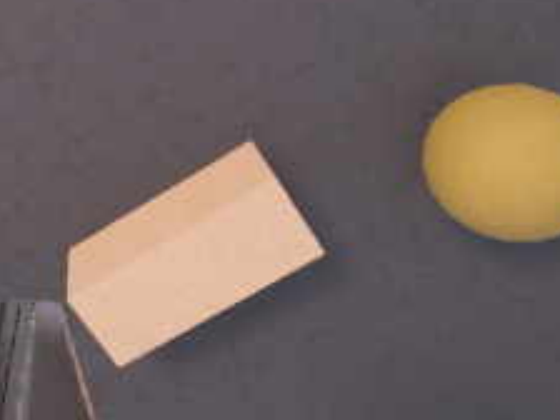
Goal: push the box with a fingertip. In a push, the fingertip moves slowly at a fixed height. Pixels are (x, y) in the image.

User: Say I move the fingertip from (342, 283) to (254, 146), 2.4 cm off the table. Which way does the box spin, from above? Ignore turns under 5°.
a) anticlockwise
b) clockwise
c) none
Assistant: a
